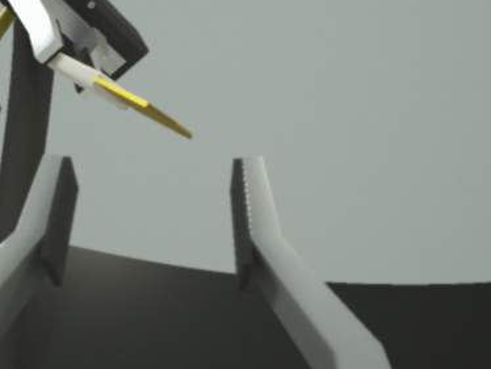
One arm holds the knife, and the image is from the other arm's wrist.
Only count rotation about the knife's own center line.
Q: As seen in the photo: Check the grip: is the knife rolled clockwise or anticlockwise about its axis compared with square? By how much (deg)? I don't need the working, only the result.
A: Anticlockwise, 4 degrees

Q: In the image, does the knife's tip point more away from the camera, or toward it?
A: Toward

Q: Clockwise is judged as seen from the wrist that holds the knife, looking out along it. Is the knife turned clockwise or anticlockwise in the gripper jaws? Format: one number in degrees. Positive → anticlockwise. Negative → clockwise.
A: -4
